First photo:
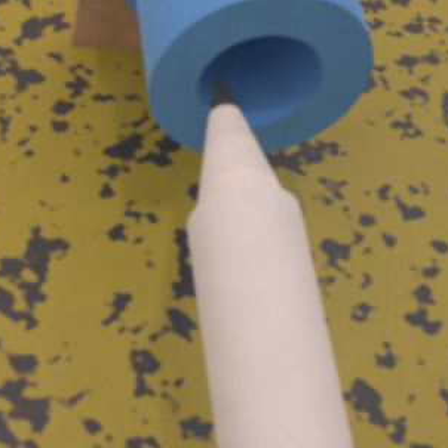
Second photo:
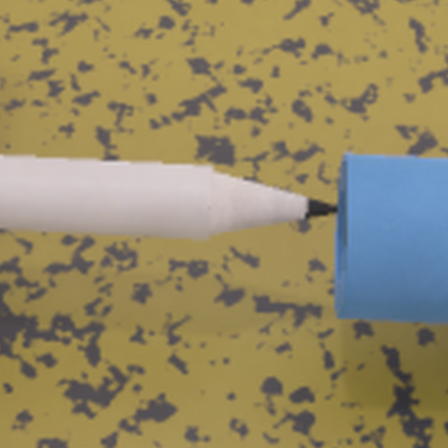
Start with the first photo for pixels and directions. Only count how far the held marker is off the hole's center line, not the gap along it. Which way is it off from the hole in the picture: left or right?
Left

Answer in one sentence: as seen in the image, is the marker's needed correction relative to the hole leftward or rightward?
Its needed correction is rightward.

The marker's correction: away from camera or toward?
Away from the camera.

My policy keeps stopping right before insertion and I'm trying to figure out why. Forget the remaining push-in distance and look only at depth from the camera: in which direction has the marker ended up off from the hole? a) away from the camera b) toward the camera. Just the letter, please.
b
